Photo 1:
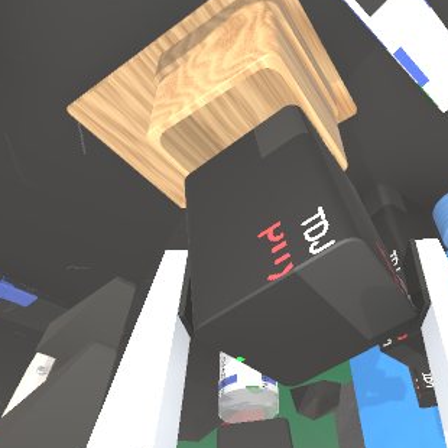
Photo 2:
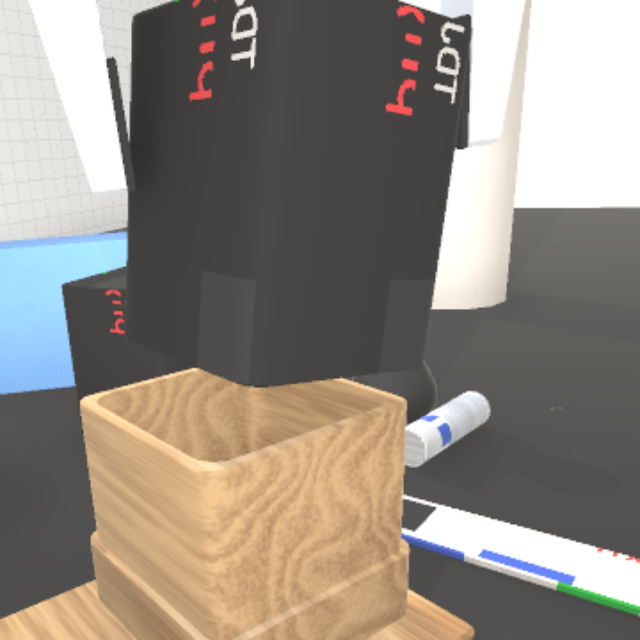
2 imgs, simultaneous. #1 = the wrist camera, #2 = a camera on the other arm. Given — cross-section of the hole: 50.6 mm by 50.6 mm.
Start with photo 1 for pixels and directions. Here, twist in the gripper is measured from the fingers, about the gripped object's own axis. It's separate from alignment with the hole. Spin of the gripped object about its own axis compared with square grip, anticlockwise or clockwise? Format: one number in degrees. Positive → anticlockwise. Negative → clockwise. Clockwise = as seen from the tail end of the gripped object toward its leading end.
29.4
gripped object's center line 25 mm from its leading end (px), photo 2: x=279, y=232
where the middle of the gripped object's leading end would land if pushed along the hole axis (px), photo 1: x=272, y=165
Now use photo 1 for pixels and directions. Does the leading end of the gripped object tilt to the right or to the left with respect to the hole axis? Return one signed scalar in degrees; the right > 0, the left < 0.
-7.1
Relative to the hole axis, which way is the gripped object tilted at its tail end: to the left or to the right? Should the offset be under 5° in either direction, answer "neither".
right
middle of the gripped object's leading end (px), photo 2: x=269, y=352
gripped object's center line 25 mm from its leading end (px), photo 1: x=288, y=231
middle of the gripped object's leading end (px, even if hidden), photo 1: x=274, y=186
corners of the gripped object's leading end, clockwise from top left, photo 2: x=120, y=338, x=282, y=328, x=427, y=367, x=251, y=389
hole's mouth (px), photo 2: x=237, y=399
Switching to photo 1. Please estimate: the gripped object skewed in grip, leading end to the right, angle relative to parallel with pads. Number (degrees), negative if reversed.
-11.0
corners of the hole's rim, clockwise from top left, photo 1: x=152, y=138, x=272, y=61, x=342, y=167, x=239, y=220
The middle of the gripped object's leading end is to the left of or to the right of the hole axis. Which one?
right
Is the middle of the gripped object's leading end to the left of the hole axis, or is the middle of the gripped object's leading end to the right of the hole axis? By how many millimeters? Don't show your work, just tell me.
7 mm right
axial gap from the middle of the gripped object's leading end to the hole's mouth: 12 mm
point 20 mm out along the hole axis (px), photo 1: x=254, y=189
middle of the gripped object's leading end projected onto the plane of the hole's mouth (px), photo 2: x=271, y=406
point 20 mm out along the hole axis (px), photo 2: x=232, y=313
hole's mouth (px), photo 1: x=253, y=153
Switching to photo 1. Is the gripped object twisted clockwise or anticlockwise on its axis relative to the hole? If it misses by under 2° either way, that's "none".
none
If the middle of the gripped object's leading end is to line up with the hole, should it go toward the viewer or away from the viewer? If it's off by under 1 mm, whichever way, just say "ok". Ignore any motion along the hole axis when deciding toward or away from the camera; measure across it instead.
toward
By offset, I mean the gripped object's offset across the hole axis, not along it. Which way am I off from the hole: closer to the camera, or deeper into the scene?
Deeper into the scene.
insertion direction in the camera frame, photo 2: [0.05, 0.93, 0.36]
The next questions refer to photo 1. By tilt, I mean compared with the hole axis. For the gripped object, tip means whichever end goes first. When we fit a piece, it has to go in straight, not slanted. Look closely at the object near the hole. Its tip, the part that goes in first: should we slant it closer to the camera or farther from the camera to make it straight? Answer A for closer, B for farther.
A
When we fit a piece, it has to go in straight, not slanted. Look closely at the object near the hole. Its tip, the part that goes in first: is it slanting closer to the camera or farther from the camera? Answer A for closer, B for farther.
B
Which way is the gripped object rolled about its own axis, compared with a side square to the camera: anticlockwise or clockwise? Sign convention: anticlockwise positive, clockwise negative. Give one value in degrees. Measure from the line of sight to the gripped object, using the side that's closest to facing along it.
20.3
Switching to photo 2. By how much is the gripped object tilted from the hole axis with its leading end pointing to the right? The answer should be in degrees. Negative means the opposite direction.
-6.6
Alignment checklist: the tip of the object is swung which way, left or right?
left
